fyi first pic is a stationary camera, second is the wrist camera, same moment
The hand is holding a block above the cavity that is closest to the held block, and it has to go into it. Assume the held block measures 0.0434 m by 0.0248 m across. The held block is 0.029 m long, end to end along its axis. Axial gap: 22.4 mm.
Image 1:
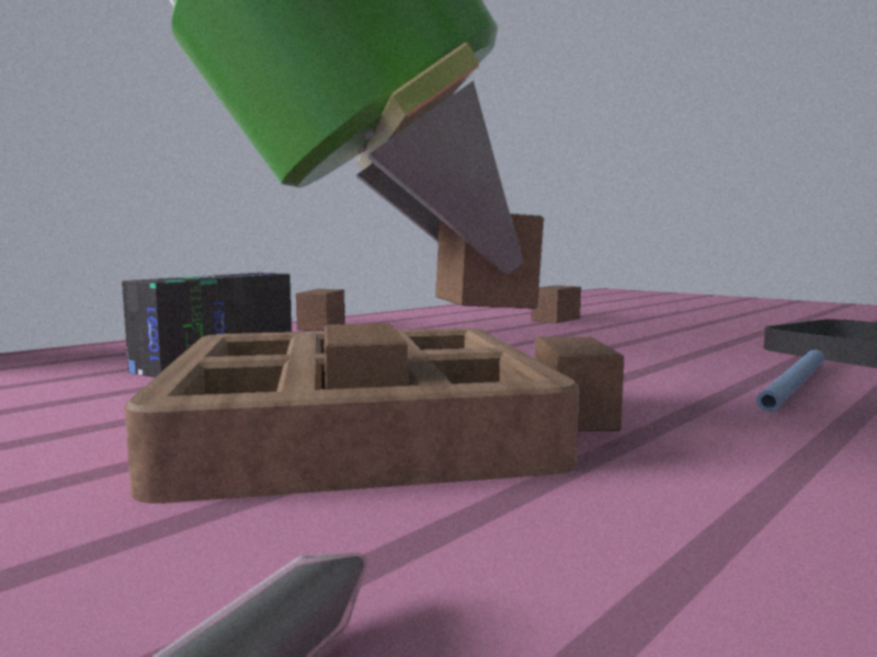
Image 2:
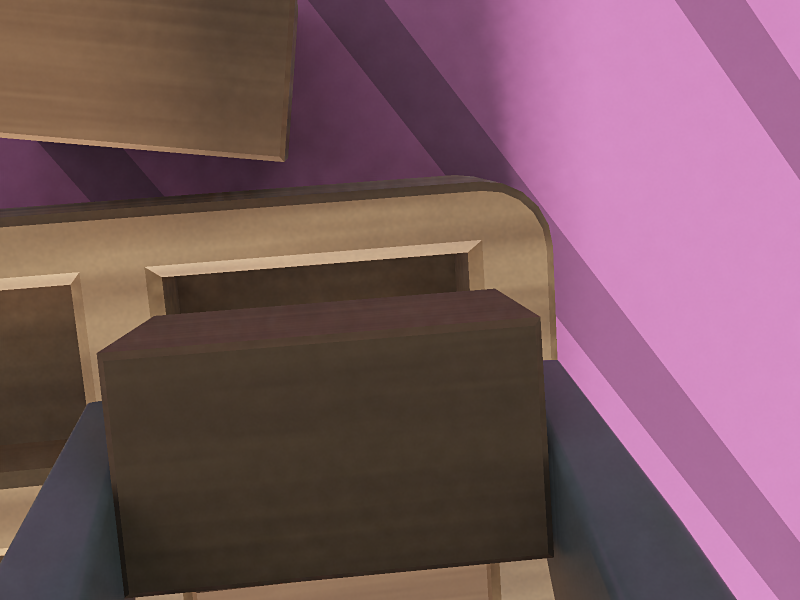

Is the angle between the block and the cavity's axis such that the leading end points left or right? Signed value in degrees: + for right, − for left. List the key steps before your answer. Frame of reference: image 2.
Leading end at [334, 396]
20 mm back along its center line: [332, 435]
If it were straight, that would be at [339, 446]
The difference has a component of 6.7 px left
At about 9.24 px/mm, that's 6.7 / 9.24 = 0.7 mm
Its rear end leans asin(0.7 / 20) = 2° that way, so its leading end points right
Answer: +2

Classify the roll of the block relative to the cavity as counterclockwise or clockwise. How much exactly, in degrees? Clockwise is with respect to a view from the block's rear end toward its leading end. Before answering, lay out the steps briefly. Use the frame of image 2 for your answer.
Across its leading end, its midline runs from [170, 410] to [494, 382]
Matched to the cavity, that would run from [170, 410] to [494, 382]
So it's rolled about 0°
Answer: 0°

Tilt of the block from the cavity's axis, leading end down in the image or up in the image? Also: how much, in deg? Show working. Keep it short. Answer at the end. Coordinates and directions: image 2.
Leading end at [334, 396]
20 mm back along its center line: [332, 435]
If it were straight, that would be at [339, 446]
The difference has a component of 10.3 px up in the image
At about 8.85 px/mm, that's 10.3 / 8.85 = 1.2 mm
Its rear end leans asin(1.2 / 20) = 3° that way, so its leading end points down in the image
Answer: Down, 3°
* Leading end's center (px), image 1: [481, 303]
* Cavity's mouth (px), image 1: [480, 366]
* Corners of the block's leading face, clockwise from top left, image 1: [437, 297], [497, 300], [534, 309], [462, 306]
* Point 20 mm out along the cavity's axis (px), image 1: [481, 309]
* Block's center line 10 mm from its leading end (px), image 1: [483, 274]
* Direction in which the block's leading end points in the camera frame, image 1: [-0.05, 0.99, 0.10]
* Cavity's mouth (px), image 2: [324, 356]
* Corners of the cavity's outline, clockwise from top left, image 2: [159, 279], [469, 253], [479, 430], [180, 459]
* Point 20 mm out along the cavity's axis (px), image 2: [327, 391]
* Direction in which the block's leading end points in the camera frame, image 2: [-0.06, -0.11, 0.99]
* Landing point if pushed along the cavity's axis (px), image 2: [330, 357]
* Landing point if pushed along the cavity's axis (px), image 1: [481, 366]
